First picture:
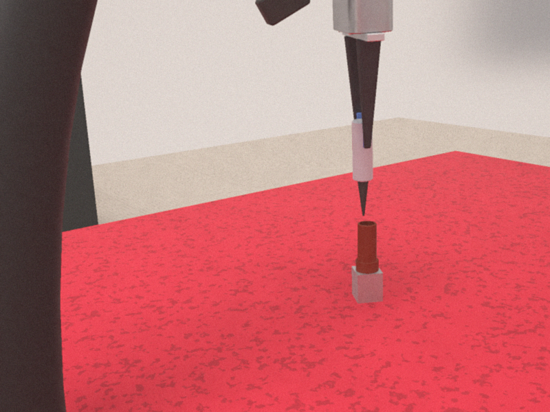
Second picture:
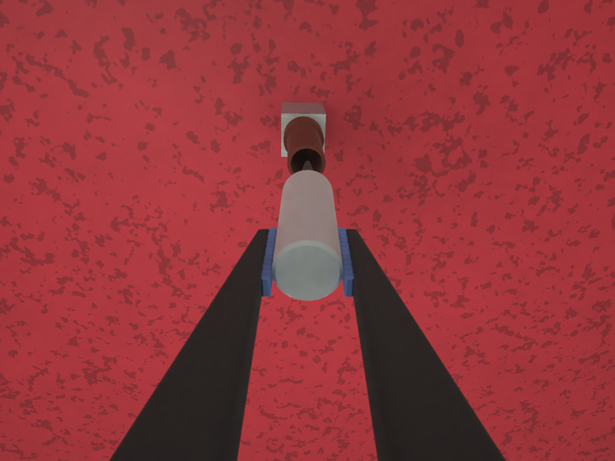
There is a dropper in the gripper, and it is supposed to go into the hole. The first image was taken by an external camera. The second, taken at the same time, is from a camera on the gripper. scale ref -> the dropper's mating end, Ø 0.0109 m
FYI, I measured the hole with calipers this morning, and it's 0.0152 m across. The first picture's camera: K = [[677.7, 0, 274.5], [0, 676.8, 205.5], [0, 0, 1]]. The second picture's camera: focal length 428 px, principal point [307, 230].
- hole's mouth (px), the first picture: [366, 223]
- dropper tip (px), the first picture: [363, 215]
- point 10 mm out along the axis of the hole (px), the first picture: [366, 213]
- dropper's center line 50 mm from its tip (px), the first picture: [362, 164]
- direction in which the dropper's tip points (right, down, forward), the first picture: [0.06, 0.95, 0.31]
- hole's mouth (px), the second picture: [306, 164]
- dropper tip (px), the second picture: [307, 162]
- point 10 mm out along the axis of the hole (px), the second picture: [307, 171]
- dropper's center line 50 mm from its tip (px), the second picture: [307, 208]
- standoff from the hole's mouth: 8.0 mm
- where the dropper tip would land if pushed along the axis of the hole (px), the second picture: [306, 157]
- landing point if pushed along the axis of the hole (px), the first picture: [363, 223]

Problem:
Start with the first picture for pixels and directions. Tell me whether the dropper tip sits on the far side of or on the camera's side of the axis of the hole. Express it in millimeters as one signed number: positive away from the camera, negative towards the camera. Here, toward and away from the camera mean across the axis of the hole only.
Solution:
-0.8

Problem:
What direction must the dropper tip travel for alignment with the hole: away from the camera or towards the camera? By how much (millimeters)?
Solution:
away, 0.8 mm

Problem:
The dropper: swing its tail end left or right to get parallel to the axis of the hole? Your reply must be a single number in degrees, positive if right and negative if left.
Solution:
0.6

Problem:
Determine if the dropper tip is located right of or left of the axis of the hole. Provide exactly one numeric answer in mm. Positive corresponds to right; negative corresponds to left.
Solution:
-3.3

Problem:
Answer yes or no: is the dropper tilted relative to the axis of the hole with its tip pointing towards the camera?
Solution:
no

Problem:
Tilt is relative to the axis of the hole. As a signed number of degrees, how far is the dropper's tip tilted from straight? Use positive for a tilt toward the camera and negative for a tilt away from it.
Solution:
-2.7°
